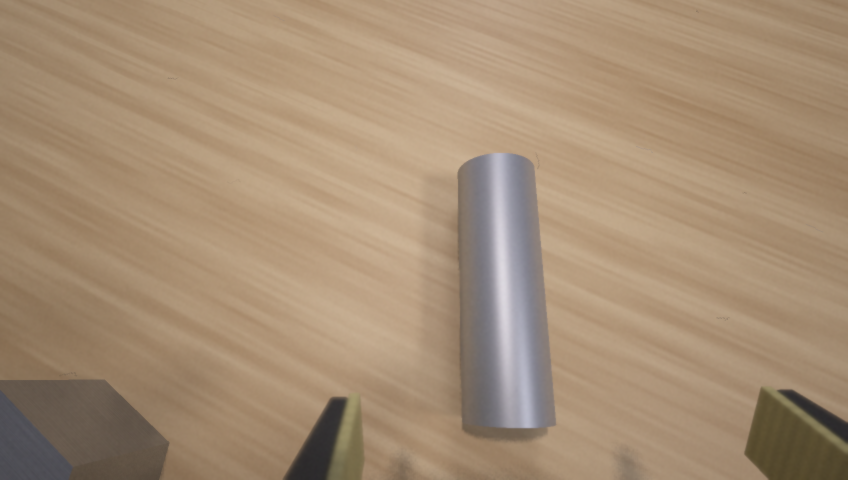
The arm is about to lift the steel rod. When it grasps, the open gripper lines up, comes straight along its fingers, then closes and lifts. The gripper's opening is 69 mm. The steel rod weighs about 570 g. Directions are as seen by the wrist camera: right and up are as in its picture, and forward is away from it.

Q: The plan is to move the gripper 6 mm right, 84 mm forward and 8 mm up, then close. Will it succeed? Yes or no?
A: Yes

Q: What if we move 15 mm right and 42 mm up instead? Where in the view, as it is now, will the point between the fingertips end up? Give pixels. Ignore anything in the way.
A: [643, 187]

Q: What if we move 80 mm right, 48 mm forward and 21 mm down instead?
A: [775, 420]
